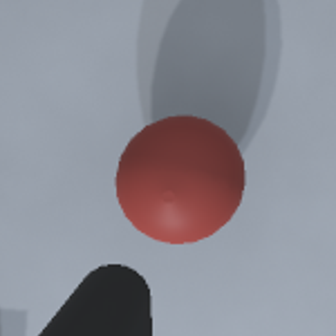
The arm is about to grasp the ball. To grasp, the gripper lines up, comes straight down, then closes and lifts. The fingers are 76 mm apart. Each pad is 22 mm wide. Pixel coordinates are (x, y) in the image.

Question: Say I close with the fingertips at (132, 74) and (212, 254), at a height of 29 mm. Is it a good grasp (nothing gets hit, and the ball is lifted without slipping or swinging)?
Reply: Yes.
